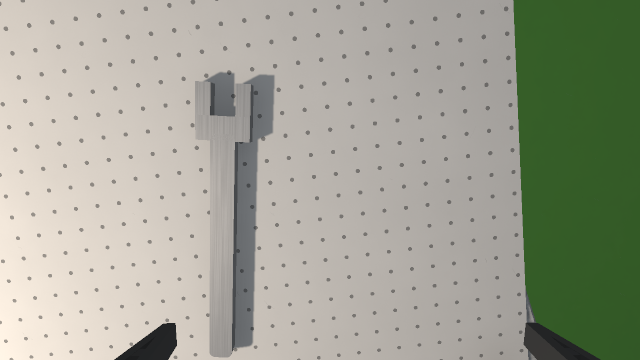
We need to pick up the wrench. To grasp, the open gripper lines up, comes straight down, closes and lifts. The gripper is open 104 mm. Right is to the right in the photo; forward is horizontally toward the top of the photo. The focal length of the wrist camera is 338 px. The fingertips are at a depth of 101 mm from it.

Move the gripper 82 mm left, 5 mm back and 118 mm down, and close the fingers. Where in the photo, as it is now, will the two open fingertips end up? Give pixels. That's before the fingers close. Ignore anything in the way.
(125, 229) and (286, 229)

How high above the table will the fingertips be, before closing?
14 mm

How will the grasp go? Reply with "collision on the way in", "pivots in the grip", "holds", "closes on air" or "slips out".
closes on air

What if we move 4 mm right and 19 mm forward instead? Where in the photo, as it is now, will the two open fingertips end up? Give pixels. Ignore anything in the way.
(185, 274) and (543, 274)

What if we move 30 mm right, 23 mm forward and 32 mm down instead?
(284, 226) and (557, 227)

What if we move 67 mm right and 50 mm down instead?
(373, 265) and (605, 265)

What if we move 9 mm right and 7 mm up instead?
(198, 349) and (572, 349)
